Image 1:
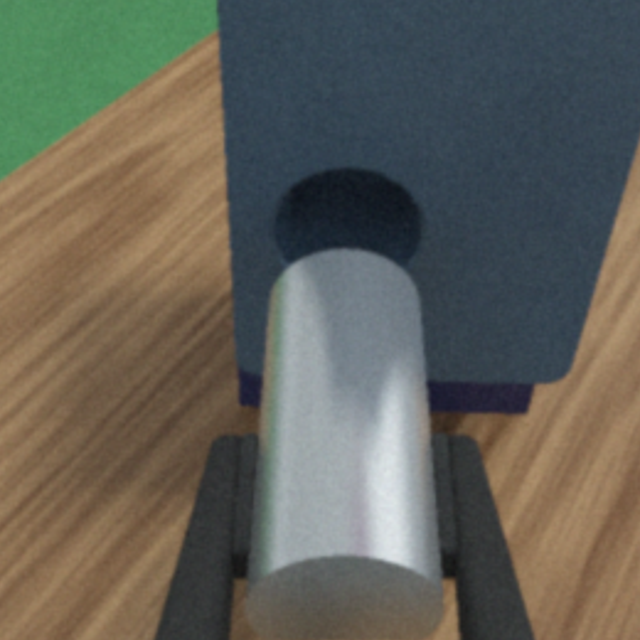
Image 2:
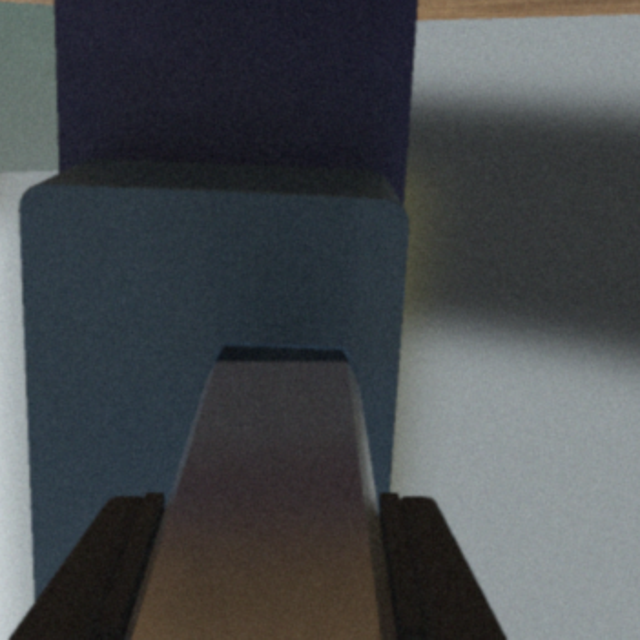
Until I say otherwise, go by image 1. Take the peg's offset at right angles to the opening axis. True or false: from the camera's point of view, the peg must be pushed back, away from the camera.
False
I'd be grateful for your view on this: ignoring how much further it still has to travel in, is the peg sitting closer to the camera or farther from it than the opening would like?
farther
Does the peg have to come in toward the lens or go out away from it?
in
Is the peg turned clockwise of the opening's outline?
No.
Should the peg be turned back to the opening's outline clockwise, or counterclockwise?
clockwise
